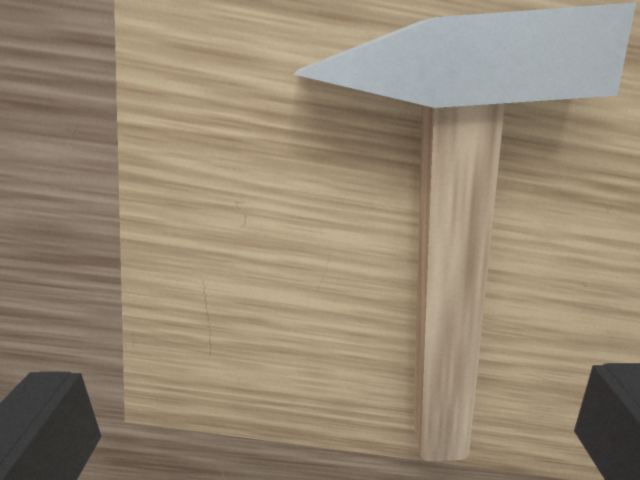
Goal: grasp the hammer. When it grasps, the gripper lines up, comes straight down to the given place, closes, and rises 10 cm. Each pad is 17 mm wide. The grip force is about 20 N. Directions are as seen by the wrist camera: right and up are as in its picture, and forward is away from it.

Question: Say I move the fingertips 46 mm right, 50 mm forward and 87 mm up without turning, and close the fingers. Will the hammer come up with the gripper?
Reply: No

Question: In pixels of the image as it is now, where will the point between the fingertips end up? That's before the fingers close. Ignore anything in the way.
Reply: [478, 59]

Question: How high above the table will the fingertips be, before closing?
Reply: 4 mm

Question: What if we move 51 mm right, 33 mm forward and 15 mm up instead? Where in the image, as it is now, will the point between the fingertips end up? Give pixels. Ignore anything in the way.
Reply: [518, 302]

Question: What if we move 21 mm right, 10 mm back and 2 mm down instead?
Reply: [455, 436]

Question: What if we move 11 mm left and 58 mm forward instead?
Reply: [295, 336]
